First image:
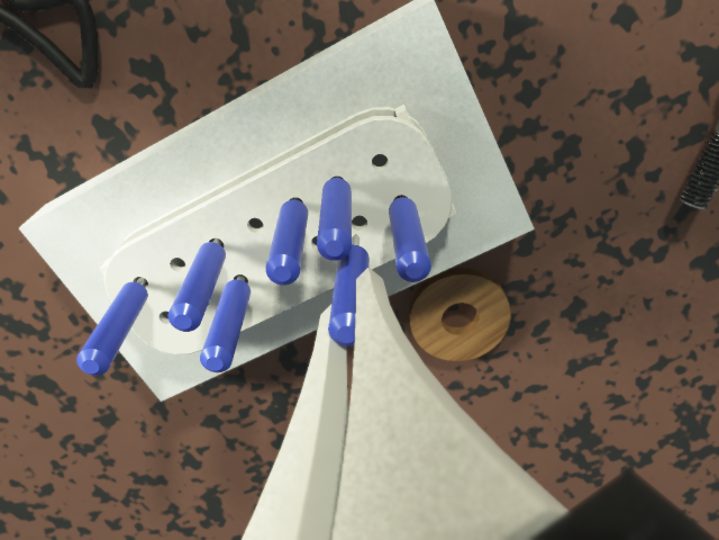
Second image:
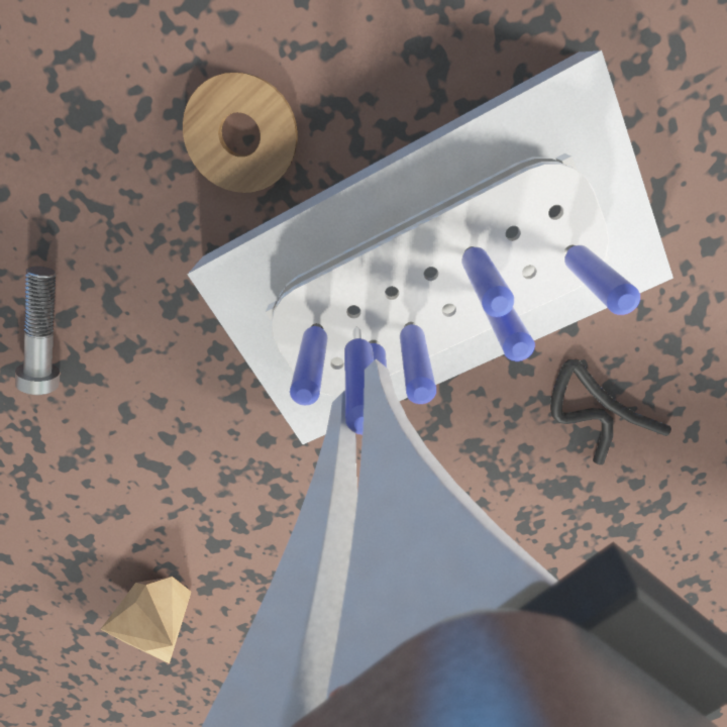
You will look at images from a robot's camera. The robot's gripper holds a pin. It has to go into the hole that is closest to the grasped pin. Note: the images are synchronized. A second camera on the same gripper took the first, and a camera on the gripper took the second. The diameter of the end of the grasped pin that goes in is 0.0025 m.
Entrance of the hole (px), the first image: (359, 223)
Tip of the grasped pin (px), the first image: (356, 234)
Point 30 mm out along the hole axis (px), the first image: (361, 267)
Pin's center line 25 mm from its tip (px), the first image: (352, 272)
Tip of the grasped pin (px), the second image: (356, 326)
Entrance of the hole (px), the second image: (353, 311)
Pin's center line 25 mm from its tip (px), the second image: (359, 363)
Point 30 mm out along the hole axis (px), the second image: (351, 350)
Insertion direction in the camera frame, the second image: [0.00, -0.44, 0.90]
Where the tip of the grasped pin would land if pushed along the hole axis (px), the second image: (357, 314)
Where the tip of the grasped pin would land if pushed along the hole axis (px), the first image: (355, 220)

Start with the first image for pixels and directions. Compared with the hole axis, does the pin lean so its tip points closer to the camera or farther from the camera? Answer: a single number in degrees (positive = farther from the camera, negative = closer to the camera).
1

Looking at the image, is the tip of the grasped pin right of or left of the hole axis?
Left

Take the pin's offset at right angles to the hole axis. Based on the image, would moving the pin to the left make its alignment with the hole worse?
Yes

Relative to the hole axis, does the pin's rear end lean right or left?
Left

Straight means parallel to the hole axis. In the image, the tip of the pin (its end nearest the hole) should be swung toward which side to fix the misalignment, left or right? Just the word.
left

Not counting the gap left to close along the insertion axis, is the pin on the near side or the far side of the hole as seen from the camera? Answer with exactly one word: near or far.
near

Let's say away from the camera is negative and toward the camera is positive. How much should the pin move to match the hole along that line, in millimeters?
-0.9 mm
